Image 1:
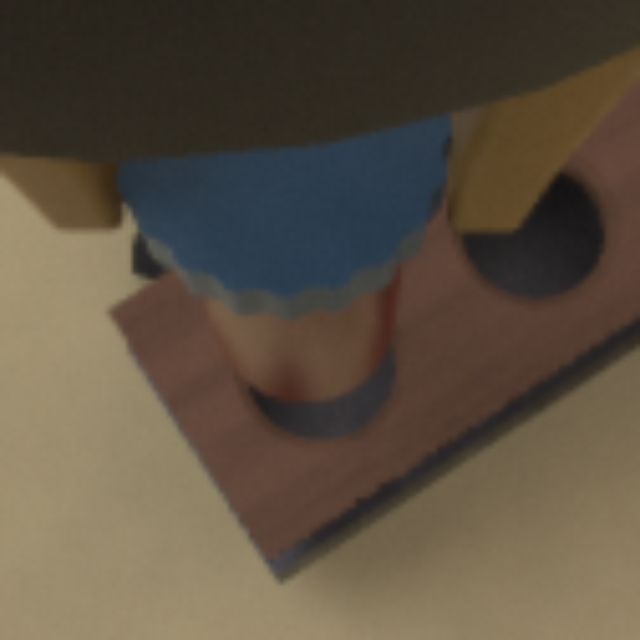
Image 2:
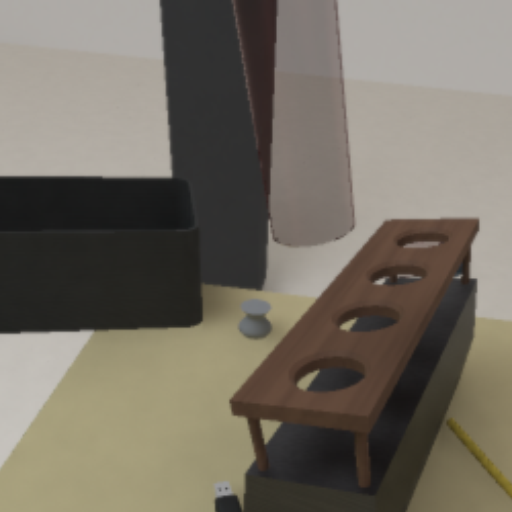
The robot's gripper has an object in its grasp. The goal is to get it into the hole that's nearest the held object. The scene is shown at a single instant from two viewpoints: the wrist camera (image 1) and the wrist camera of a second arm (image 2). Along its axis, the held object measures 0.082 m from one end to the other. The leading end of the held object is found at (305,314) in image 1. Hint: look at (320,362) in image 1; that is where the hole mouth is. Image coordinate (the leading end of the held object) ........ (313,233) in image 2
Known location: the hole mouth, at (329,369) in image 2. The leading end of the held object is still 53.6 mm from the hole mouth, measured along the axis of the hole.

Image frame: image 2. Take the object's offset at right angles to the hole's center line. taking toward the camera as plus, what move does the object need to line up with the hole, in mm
-3.5 mm
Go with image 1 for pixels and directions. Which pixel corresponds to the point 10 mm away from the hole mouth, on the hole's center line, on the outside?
(319,351)
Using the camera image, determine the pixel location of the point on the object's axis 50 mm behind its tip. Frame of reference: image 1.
(293,220)
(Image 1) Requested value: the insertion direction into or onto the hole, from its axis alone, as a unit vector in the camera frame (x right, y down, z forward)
[-0.01, 0.21, 0.98]
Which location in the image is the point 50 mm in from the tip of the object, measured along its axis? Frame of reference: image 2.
(290,49)
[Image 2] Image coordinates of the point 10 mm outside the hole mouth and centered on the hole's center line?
(326,347)
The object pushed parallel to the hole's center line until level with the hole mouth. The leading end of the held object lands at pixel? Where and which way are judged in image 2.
(329,374)
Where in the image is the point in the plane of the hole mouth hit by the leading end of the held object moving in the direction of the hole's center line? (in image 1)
(310,378)
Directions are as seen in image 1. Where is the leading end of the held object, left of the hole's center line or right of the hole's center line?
left
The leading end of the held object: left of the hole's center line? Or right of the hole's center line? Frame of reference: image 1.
left
